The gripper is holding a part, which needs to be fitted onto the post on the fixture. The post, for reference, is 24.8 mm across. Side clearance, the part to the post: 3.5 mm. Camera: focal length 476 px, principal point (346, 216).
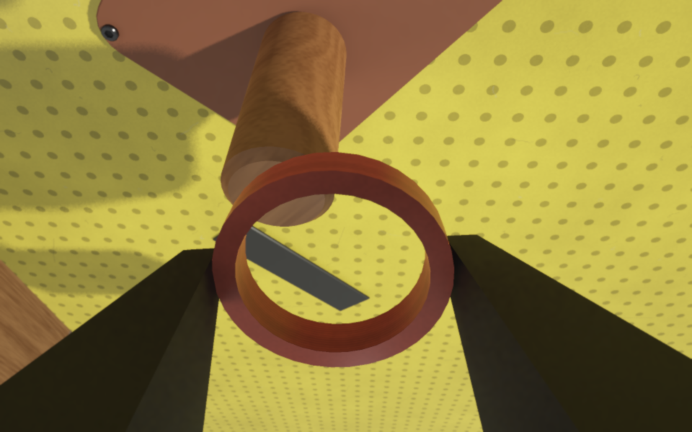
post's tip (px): (276, 196)
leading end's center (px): (334, 255)
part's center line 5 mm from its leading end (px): (333, 271)
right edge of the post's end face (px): (324, 202)
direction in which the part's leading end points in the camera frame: [0.03, -0.49, 0.87]
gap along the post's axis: 19.5 mm
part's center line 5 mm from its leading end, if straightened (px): (332, 279)
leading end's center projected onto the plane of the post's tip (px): (340, 177)
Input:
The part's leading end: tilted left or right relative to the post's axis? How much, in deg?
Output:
right, 2 degrees
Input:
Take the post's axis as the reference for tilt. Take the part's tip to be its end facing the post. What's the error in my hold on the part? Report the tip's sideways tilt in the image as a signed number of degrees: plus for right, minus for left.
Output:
2°
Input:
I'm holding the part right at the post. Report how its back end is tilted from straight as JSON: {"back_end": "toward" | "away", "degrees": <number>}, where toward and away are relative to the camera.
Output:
{"back_end": "toward", "degrees": 20}
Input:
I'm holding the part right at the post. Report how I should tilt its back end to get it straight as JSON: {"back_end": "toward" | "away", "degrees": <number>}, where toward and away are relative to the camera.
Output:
{"back_end": "away", "degrees": 20}
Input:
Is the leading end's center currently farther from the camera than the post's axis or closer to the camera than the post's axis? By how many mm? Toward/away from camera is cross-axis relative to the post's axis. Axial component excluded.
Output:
closer, 8.5 mm
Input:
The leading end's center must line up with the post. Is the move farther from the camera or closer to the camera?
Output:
farther
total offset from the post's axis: 15.3 mm
